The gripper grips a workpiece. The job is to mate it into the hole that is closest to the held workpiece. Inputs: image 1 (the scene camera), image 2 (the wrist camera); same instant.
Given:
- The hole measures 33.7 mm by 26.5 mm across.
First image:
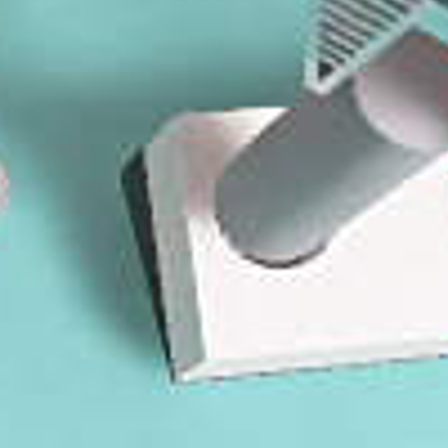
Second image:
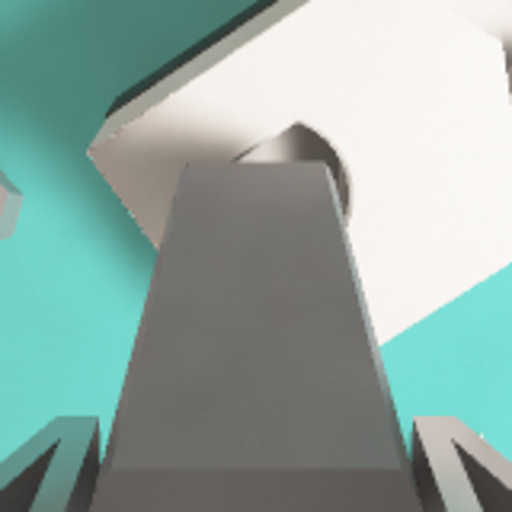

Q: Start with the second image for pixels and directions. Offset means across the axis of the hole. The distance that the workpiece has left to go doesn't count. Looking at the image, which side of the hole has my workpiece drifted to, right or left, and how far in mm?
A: Left, 2.4 mm
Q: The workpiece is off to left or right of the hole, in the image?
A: Left
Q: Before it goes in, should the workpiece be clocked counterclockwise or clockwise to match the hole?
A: counterclockwise
